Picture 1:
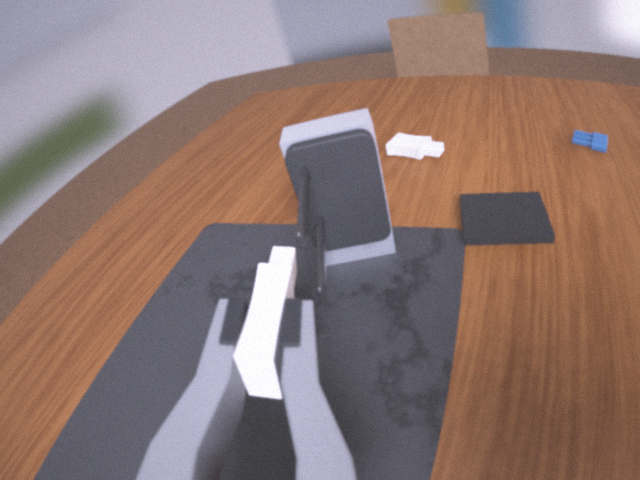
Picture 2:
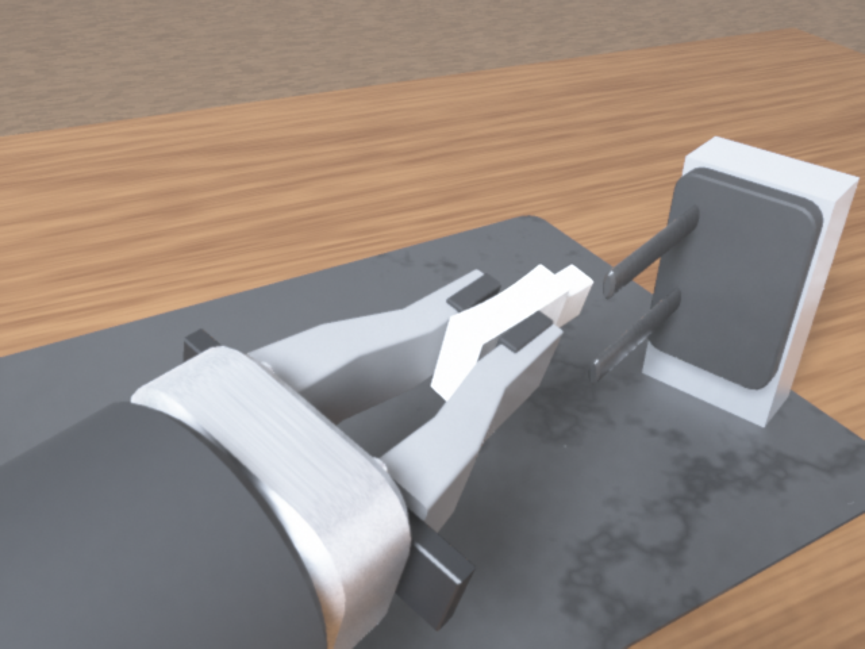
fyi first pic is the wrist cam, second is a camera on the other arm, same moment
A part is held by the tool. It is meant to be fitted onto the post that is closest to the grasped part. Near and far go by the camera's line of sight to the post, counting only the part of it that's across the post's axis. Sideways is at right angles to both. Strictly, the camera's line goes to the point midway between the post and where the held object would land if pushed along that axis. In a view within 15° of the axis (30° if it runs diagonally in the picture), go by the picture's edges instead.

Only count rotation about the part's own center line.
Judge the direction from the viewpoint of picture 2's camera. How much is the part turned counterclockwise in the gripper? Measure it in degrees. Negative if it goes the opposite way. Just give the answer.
0
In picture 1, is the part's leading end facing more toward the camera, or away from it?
away
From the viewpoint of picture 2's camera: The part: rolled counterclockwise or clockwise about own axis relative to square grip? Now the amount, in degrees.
0°
